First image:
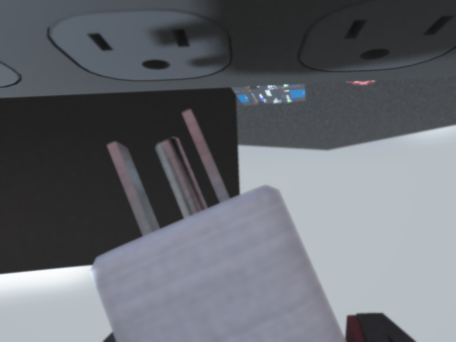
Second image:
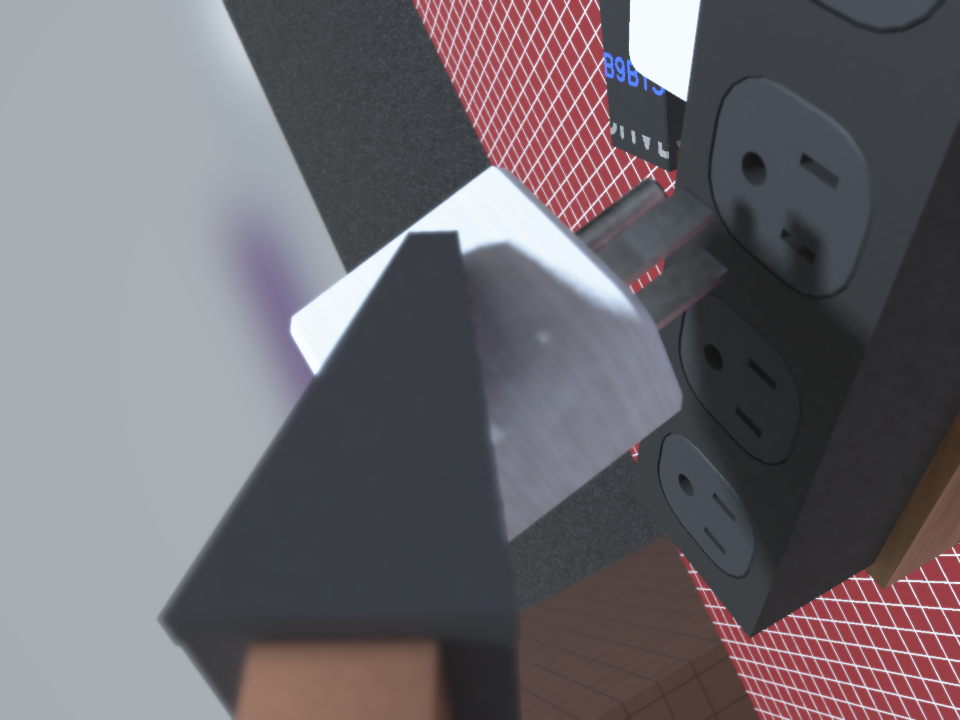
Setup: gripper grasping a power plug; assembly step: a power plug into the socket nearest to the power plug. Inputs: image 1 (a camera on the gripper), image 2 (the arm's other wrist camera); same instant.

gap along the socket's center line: 13.5 mm

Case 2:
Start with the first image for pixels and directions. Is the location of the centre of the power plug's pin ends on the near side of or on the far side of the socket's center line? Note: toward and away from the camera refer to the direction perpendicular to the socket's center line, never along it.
far side
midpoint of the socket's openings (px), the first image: (148,52)
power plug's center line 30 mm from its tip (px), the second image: (511,343)
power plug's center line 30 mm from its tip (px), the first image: (226,296)

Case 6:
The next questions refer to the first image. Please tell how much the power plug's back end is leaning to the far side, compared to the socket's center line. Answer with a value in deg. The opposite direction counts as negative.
-5.6

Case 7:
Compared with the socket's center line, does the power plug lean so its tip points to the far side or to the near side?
far side
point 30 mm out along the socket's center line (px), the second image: (600,265)
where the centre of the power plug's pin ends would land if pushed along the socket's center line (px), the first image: (157,60)
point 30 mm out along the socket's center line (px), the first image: (152,231)
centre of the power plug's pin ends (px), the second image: (685,211)
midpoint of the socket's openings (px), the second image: (781,190)
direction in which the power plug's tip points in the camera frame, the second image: [0.79, -0.61, 0.03]
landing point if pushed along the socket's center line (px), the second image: (761,179)
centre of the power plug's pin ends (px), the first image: (159,135)

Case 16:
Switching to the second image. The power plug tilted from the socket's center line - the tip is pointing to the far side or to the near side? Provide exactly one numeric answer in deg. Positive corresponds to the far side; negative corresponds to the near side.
-15.1

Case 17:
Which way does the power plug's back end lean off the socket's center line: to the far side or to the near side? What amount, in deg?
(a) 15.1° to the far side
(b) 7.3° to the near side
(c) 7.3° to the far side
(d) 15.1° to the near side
a
